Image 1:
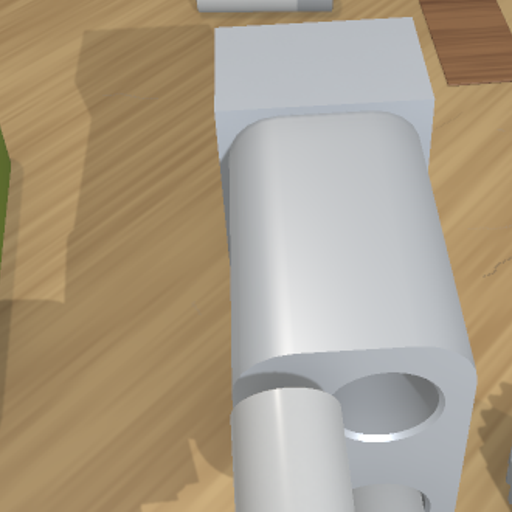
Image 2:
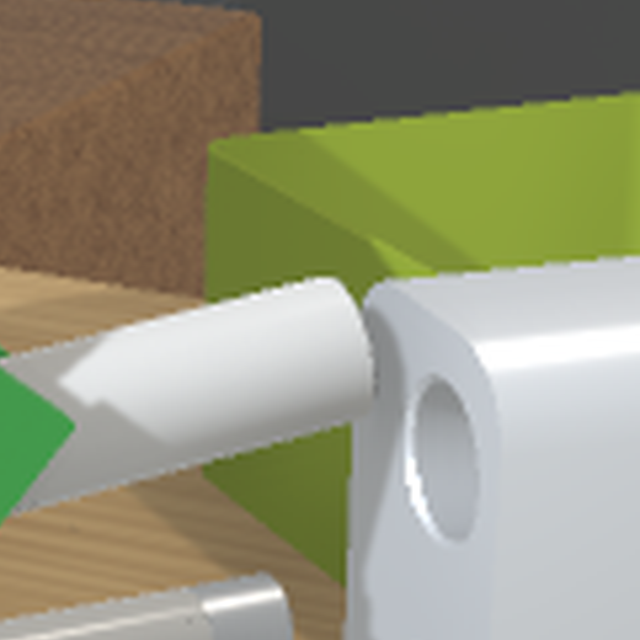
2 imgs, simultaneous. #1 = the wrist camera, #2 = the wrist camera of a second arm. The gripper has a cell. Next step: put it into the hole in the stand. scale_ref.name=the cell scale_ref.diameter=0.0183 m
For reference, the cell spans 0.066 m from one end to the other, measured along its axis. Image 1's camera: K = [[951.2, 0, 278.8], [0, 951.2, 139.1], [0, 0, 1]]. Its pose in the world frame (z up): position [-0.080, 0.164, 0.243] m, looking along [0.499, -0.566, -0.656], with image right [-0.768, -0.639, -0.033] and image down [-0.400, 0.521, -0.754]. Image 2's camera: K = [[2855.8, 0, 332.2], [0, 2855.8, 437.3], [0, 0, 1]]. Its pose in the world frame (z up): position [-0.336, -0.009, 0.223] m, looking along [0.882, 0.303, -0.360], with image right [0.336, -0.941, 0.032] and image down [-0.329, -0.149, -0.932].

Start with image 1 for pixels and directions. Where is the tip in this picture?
[285, 411]
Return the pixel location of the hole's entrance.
[384, 408]
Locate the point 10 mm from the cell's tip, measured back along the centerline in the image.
[291, 470]
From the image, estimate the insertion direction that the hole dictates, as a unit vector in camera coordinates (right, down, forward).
[-0.05, -0.65, 0.75]
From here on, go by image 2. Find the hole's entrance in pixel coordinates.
[440, 462]
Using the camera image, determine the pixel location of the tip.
[345, 347]
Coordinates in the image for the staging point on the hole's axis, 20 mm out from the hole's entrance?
[286, 481]
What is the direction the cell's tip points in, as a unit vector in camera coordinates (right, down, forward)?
[0.91, -0.25, 0.34]
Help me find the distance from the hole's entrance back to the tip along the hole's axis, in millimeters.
5
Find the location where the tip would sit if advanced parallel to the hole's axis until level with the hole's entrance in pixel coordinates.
[385, 343]
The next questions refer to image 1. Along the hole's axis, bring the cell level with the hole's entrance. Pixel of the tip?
[284, 383]
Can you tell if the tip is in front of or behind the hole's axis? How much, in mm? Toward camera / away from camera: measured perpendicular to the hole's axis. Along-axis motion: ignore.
10 mm in front
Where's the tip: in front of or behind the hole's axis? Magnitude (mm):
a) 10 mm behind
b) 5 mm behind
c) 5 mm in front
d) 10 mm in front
d
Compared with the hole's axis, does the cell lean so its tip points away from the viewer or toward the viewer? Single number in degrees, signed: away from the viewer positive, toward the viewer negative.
-8
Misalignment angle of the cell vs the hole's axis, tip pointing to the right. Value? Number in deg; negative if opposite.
-1
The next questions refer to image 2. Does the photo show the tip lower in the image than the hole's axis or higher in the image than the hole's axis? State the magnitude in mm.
15 mm higher
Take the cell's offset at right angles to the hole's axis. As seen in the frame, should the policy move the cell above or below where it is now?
Below
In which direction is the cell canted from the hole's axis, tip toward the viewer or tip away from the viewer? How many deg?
1 degree toward
